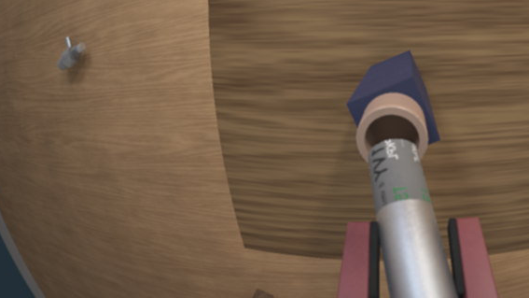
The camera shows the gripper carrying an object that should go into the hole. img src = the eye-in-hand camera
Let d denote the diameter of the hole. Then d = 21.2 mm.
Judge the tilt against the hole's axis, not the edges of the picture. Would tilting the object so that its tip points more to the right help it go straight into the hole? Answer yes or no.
yes
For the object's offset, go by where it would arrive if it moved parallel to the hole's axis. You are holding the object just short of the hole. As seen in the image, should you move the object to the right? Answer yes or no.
No
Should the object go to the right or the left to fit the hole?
It should go to the left.
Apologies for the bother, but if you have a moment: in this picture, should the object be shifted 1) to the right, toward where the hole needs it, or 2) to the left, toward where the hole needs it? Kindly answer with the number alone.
2
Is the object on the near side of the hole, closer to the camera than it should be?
No
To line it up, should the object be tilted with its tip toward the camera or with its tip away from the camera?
Tilt it 28° with its tip away from the camera.
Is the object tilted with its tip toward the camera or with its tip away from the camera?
It's tilted 28° with its tip toward the camera.
